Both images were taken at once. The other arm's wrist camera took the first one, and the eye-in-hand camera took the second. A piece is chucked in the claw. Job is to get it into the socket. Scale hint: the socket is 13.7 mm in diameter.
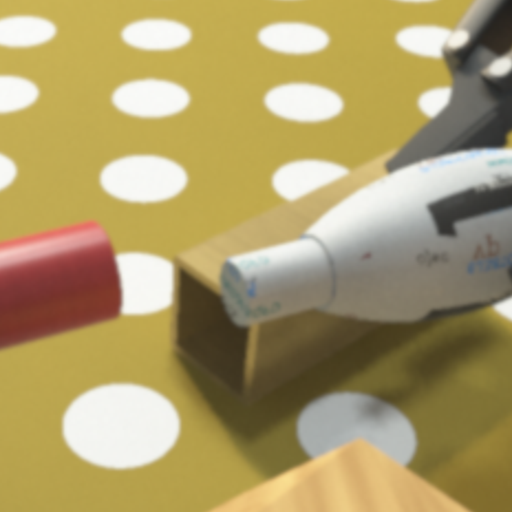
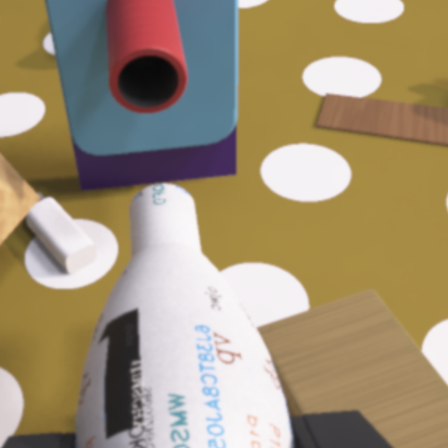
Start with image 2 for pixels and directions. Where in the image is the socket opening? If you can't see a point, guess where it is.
(148, 82)

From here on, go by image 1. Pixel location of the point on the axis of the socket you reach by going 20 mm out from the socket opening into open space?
(208, 243)

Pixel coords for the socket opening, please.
(105, 270)

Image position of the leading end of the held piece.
(234, 293)

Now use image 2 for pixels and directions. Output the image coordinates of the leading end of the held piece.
(161, 207)

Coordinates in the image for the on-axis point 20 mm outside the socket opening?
(154, 137)

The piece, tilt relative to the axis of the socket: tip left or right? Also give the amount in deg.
1° right

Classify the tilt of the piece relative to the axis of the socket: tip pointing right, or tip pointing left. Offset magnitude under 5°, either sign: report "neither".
neither

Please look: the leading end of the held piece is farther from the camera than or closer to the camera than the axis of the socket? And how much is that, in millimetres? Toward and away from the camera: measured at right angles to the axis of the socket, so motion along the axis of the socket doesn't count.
13 mm farther

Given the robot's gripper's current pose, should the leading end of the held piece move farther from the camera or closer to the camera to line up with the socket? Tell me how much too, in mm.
13 mm closer

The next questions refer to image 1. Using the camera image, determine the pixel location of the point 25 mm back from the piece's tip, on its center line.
(346, 263)

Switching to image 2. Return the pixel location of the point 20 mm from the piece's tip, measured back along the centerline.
(168, 281)

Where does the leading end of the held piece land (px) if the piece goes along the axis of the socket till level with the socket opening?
(152, 129)

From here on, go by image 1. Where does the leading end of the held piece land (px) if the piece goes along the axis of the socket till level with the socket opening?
(106, 328)
